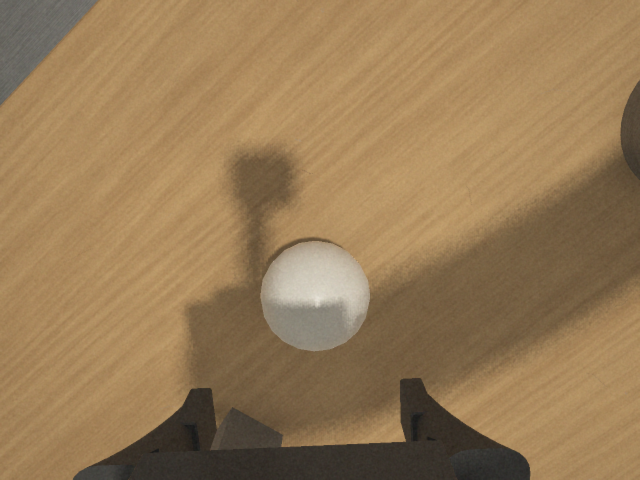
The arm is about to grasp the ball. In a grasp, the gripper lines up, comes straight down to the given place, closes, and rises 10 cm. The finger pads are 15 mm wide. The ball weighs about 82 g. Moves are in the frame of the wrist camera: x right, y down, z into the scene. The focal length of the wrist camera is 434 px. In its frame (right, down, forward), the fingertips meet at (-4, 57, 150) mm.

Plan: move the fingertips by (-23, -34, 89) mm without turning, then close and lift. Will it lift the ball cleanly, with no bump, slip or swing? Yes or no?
No
